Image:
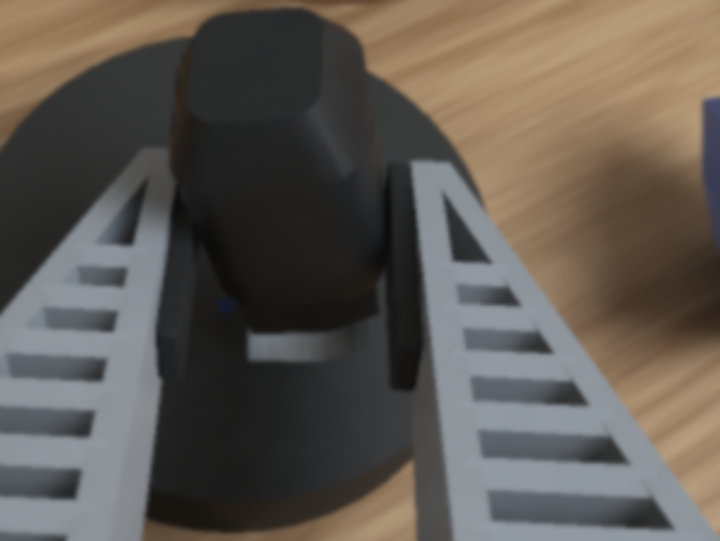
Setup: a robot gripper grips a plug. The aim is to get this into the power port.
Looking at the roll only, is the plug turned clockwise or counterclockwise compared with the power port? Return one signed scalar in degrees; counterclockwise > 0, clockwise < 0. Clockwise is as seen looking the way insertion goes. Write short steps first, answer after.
Across its tip, its midline runs from (255, 283) to (379, 278)
Matched to the power port, that would run from (255, 286) to (379, 275)
So it's rolled about 3° clockwise
Answer: -3
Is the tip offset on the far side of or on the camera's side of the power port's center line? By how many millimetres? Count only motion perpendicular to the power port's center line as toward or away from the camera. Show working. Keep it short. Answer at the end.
Tip at (317, 280), power port at (308, 308)
Gap along the axis ≈ 9.5 mm
Pushed straight in, it lands at (308, 314)
Its miss has a component of 5.9 px towards the camera
Scale that way ≈ 7.24 px/mm
Offset = 5.9 / 7.24 = 0.8 mm
Answer: 0.8 mm to the camera's side
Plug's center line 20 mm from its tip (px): (290, 187)
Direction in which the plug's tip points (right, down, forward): [0.16, 0.50, 0.85]
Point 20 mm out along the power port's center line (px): (328, 230)
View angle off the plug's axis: 29°
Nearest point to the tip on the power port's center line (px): (317, 274)
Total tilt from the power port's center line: 14°
